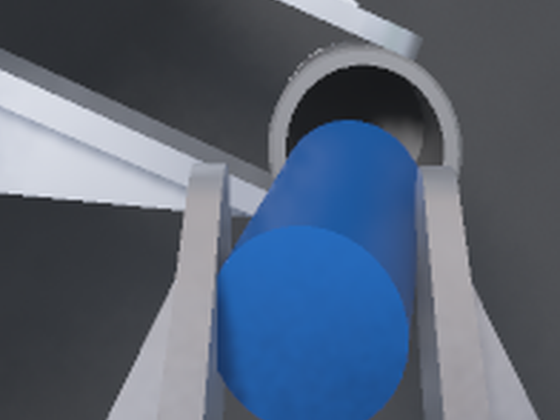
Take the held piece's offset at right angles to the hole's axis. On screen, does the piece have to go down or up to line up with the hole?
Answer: Up
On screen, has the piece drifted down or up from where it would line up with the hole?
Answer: Down
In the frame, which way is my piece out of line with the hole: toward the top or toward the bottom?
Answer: bottom
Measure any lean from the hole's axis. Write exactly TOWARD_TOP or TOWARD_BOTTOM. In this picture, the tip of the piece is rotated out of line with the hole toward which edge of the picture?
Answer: TOWARD_TOP
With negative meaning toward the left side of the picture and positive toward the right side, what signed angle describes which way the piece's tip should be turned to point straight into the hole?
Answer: -8°
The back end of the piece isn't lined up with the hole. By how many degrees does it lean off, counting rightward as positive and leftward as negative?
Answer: -8°
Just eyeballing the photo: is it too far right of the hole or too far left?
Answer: It's too far left.
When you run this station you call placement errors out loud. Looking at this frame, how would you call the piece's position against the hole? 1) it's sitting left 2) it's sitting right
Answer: 1
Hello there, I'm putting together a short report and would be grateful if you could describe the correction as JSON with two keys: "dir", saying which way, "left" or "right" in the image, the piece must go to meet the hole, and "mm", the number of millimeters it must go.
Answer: {"dir": "right", "mm": 1.3}
